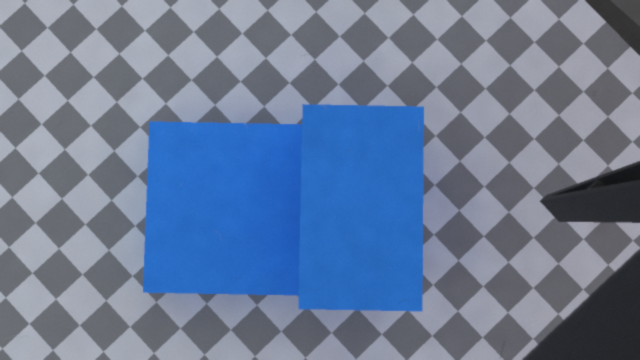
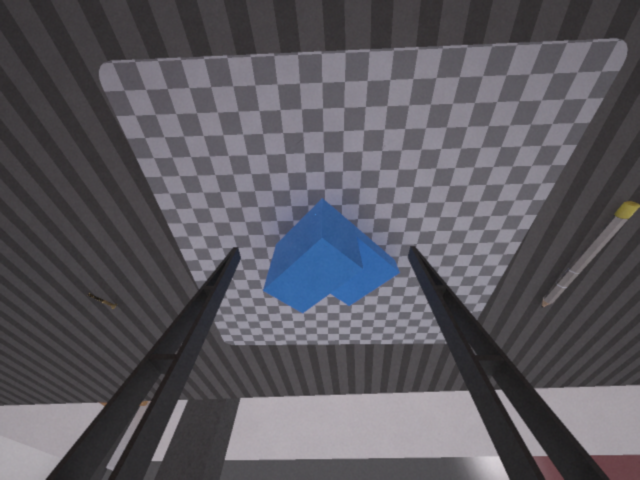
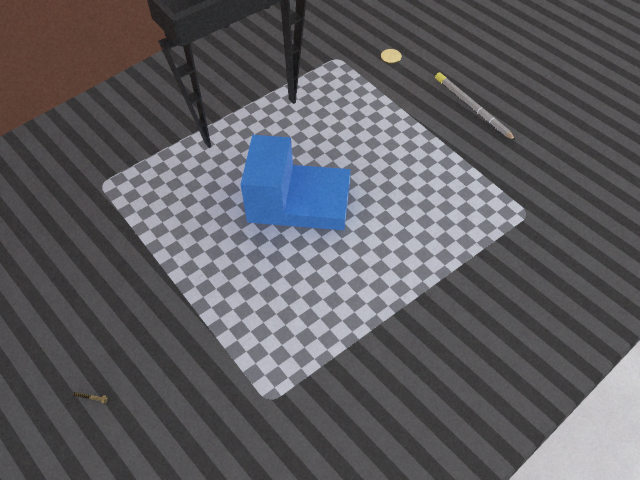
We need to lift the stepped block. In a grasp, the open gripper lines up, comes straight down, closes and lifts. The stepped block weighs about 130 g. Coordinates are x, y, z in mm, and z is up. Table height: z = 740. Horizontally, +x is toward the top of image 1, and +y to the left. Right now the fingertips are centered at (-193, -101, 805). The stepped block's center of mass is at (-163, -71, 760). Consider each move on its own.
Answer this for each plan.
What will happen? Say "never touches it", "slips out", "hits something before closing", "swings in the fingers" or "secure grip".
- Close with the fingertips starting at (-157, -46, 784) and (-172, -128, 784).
secure grip
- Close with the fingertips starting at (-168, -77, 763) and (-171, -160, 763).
hits something before closing
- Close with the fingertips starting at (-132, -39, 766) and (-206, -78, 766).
slips out
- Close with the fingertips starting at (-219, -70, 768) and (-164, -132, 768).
slips out
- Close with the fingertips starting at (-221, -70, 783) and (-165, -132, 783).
slips out
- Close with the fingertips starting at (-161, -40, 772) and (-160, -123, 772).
secure grip
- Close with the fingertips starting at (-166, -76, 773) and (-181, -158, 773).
hits something before closing
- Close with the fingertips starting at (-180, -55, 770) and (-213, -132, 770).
slips out
